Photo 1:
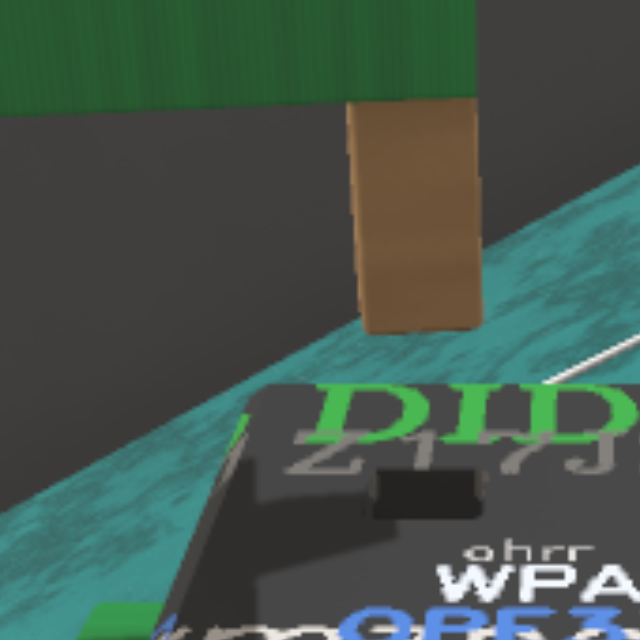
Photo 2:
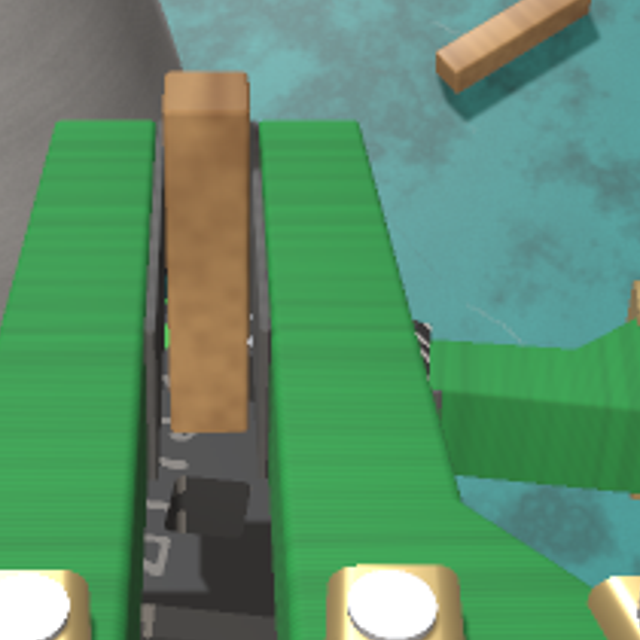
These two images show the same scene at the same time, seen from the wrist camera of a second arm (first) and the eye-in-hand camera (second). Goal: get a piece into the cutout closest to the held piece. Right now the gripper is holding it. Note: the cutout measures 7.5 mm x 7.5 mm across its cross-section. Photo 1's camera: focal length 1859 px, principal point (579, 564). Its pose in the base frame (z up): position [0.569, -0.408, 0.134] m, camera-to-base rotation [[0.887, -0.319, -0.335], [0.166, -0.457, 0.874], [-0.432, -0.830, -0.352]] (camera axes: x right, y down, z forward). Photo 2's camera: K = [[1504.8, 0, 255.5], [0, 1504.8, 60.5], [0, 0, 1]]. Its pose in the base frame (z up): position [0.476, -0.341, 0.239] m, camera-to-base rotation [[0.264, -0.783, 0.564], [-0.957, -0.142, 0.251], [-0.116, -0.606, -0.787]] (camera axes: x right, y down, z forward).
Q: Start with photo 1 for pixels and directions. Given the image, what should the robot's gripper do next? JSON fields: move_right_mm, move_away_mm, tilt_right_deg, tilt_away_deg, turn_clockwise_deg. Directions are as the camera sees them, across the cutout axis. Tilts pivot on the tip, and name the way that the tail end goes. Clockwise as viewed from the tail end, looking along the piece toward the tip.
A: {"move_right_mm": -0.1, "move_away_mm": 0.2, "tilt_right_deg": 0, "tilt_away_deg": 0, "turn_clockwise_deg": 9}
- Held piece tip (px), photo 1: (419, 314)
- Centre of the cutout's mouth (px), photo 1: (425, 493)
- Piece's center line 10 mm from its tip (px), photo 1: (412, 147)
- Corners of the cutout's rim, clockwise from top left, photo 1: (371, 468), (487, 468), (482, 519), (359, 519)
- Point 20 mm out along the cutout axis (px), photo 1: (412, 179)
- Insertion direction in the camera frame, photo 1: [0.00, 0.89, 0.46]
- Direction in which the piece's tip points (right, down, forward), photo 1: [0.01, 0.89, 0.46]
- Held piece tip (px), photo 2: (209, 408)
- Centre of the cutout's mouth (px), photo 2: (208, 506)
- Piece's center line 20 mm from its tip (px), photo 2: (208, 226)
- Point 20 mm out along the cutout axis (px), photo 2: (207, 338)
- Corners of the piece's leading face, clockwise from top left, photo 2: (172, 384), (246, 383), (248, 434), (170, 435)
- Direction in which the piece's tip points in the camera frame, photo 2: [-0.01, 0.89, 0.47]
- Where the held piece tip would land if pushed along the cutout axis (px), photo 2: (210, 505)
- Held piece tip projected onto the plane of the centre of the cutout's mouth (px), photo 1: (427, 494)
